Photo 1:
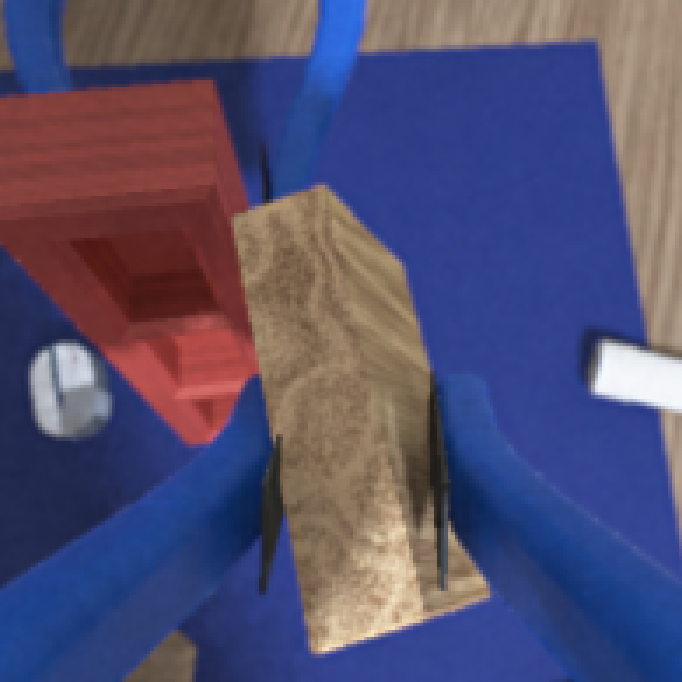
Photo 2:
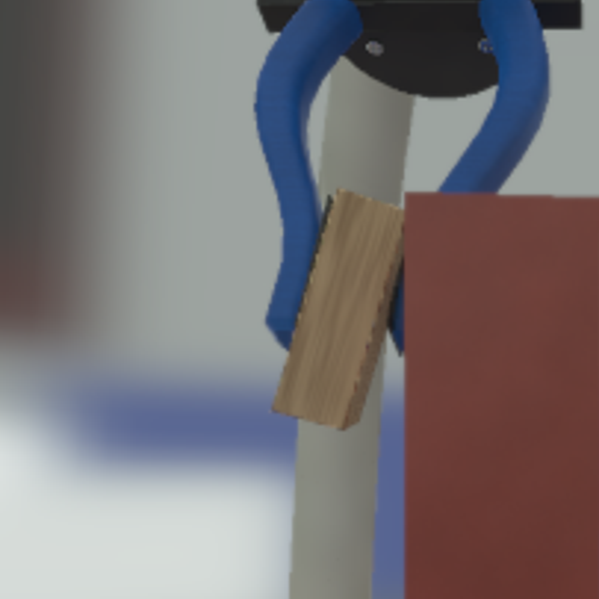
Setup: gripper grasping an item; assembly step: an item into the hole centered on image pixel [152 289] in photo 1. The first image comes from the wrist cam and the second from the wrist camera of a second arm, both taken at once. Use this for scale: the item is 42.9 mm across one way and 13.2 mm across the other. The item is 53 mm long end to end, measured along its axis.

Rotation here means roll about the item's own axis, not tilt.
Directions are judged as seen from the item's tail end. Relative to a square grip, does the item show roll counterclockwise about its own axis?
Yes
